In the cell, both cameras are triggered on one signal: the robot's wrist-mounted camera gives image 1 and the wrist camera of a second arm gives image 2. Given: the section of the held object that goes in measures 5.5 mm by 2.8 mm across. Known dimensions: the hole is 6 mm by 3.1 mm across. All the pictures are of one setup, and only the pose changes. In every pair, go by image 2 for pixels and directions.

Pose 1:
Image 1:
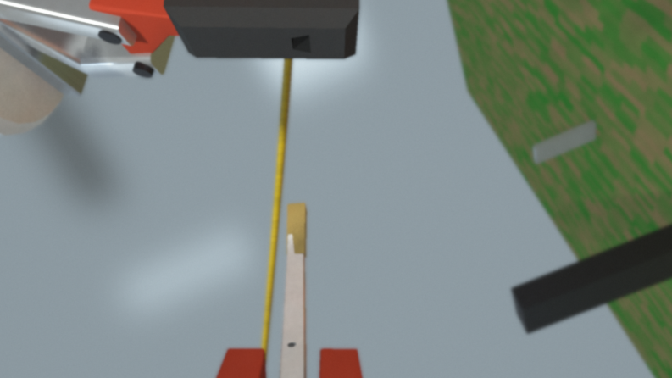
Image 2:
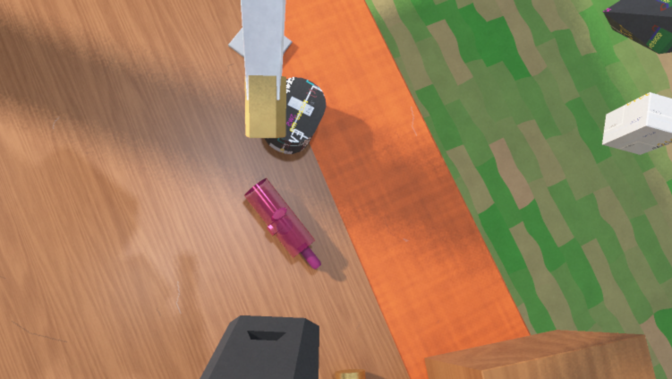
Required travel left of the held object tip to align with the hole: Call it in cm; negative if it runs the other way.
0.00
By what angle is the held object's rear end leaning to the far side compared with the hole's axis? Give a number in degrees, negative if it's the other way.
0
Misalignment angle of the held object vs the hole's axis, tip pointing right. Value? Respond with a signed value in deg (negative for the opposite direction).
0
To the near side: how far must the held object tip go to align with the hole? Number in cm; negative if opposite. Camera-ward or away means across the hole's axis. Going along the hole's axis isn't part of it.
0.00
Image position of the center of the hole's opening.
(265, 335)
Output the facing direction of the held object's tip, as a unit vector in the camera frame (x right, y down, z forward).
[-0.01, 0.97, 0.24]

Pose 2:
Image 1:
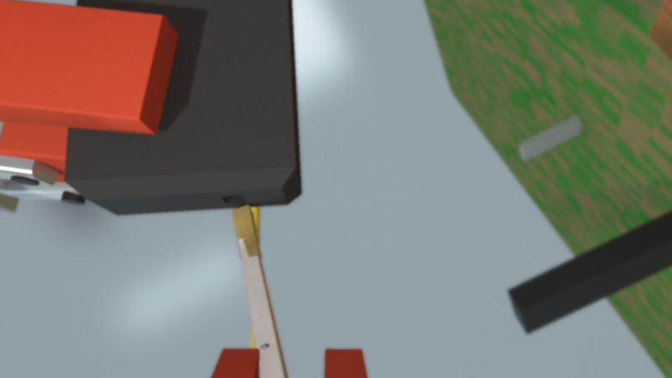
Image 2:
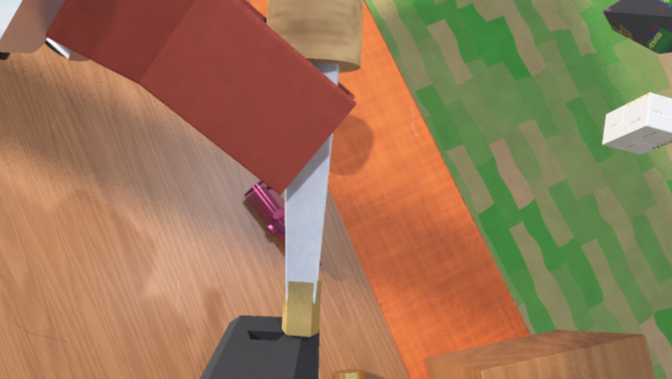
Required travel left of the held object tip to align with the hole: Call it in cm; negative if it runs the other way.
0.50
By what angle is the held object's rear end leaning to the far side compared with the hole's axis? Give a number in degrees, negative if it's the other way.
9
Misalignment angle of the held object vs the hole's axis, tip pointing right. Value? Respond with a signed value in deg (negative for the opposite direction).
-2
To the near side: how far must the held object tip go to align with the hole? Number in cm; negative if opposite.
-0.03
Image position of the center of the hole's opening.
(265, 335)
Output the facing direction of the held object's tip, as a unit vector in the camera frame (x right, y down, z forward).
[-0.05, 0.99, 0.09]

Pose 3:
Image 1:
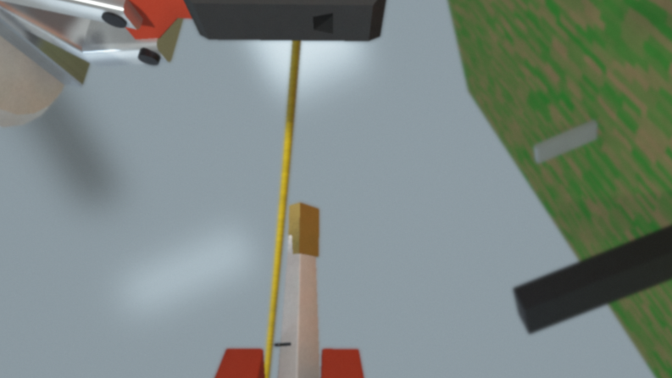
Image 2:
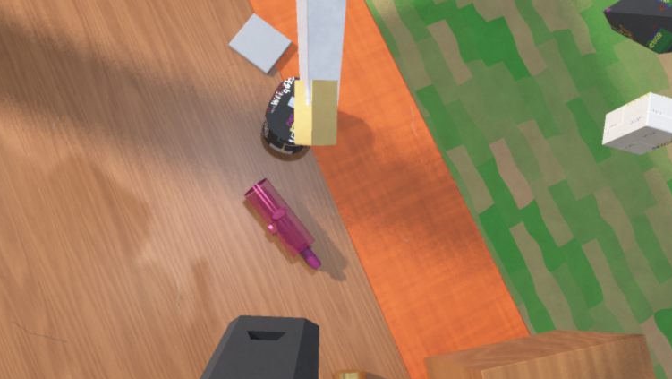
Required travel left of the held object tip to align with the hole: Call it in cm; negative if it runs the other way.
0.71
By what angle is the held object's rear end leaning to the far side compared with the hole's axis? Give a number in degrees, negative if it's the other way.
0
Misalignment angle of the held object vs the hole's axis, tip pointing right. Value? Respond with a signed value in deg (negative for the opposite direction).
0
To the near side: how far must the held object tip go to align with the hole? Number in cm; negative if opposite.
-0.38
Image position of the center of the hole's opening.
(265, 335)
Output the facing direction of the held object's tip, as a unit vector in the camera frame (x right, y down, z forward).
[-0.01, 0.97, 0.24]

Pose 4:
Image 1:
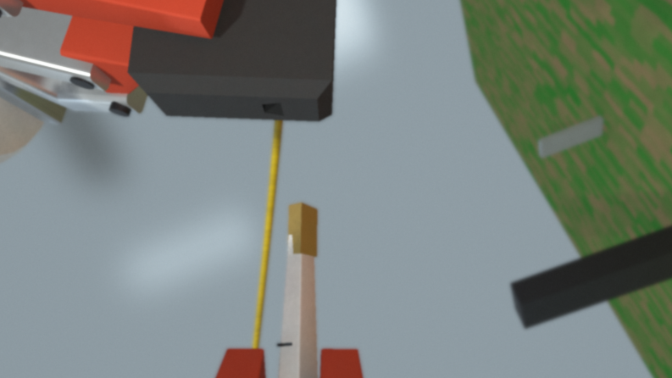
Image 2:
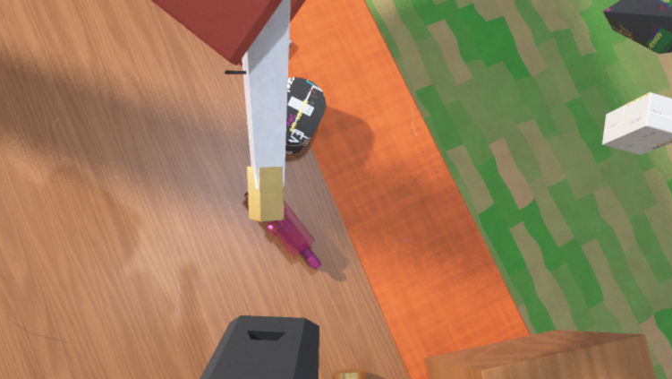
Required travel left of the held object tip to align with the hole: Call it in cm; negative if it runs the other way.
0.07
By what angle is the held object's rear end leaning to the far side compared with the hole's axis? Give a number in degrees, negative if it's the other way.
2
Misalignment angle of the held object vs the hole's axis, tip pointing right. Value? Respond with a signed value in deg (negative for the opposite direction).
1
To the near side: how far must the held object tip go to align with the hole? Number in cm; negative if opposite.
0.56
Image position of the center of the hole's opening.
(265, 335)
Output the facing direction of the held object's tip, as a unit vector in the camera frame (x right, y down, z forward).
[0.02, 0.98, 0.21]
